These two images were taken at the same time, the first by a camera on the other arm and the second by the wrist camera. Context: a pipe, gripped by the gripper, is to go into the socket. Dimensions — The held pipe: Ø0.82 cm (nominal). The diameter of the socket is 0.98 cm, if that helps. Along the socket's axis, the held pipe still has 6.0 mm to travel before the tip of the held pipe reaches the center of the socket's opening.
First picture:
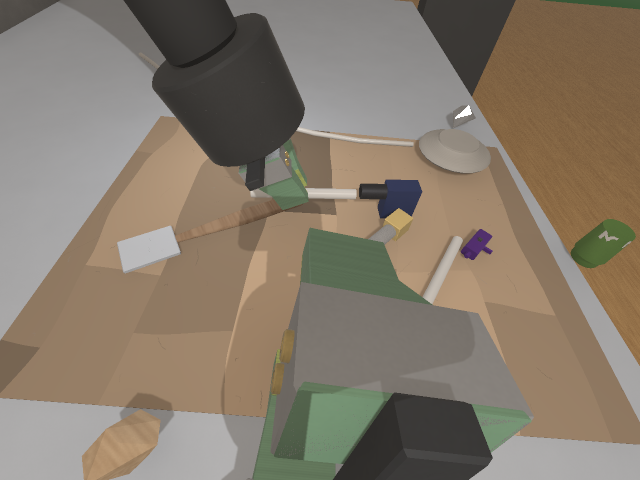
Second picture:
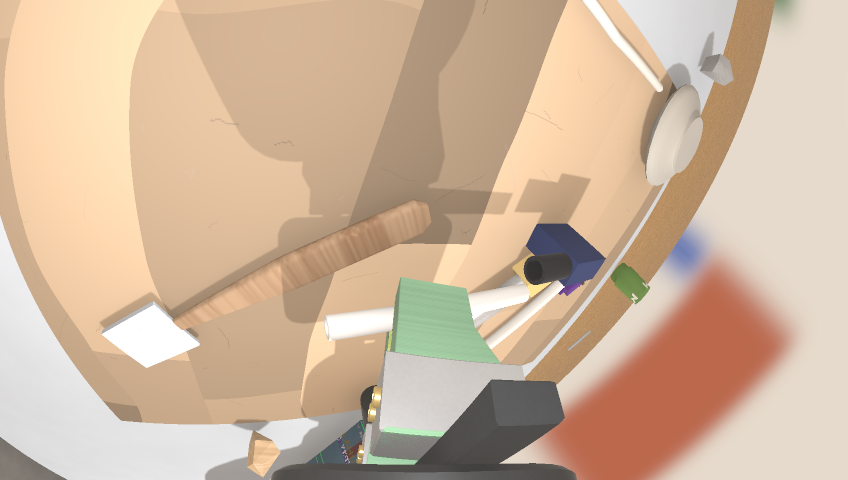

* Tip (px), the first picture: (355, 194)
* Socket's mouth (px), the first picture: (360, 191)
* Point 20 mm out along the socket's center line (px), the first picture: (336, 190)
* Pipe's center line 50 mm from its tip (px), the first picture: (293, 192)
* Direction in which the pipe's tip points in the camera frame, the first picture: [1.00, 0.01, 0.09]
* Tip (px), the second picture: (522, 293)
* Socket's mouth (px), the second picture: (534, 270)
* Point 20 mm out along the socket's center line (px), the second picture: (501, 275)
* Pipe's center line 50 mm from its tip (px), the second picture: (422, 313)
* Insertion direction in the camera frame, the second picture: [0.88, -0.04, 0.48]
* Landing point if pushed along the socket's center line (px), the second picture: (531, 290)
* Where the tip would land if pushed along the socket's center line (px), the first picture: (362, 194)

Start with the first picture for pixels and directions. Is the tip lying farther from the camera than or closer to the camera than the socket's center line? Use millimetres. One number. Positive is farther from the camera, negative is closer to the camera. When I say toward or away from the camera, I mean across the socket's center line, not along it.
-9.2

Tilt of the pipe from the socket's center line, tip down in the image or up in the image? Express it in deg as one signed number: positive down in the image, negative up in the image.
0

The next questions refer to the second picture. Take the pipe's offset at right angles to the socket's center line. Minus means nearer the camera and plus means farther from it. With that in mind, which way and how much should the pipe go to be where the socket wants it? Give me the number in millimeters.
-3.9 mm
